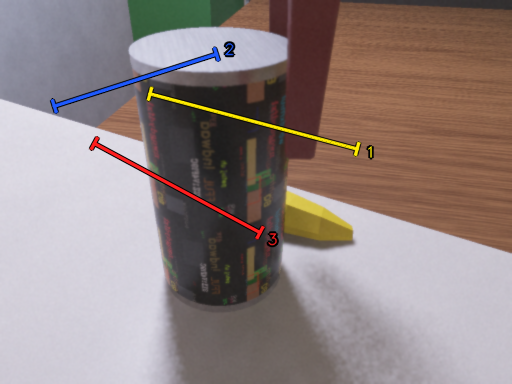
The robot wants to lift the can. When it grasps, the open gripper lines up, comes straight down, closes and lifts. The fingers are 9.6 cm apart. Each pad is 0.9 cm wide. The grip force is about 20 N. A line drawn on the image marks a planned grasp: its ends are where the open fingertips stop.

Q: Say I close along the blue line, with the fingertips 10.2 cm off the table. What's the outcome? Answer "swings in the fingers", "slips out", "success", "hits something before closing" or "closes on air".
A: closes on air
